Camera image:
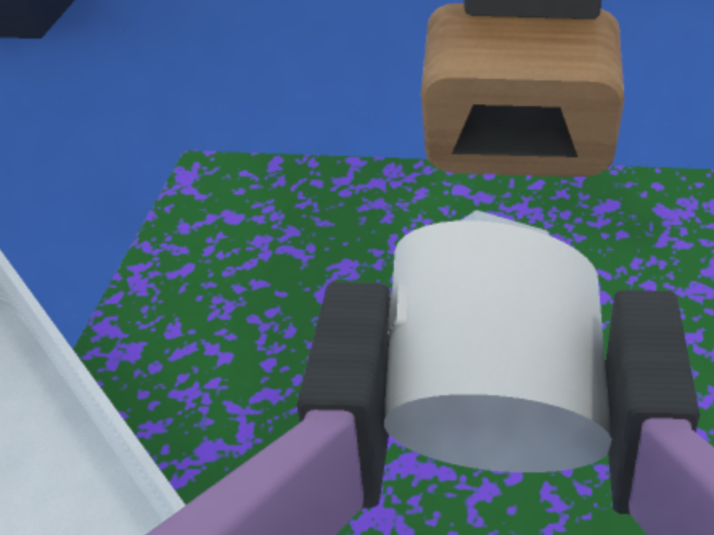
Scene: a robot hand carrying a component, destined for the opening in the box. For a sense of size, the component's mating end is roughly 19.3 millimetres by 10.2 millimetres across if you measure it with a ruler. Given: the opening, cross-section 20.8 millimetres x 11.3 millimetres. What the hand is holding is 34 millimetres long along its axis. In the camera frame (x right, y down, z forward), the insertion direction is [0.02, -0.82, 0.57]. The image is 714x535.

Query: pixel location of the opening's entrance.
(515, 131)
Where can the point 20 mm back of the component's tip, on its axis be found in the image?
(499, 347)
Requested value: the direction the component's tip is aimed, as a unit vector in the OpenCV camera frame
[-0.02, -0.82, 0.57]
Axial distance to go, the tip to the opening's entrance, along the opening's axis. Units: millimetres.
14.8 mm
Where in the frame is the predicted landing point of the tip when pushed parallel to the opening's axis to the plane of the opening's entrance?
(500, 167)
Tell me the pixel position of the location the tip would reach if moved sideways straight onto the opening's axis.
(514, 203)
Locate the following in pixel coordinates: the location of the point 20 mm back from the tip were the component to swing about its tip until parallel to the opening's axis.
(495, 347)
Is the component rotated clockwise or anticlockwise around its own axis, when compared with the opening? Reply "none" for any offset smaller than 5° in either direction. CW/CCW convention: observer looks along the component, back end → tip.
clockwise
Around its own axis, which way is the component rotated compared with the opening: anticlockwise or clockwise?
clockwise
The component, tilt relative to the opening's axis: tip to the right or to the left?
left
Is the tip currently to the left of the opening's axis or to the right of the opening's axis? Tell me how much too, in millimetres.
2.3 mm left
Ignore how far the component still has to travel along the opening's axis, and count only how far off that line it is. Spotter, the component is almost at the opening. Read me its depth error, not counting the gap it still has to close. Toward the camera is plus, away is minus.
-8.6 mm
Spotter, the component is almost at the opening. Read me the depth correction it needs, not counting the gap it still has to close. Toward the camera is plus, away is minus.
+8.6 mm
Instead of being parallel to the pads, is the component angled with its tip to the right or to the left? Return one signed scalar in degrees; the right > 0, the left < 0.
-2
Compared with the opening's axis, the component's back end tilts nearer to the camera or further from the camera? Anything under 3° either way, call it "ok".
ok
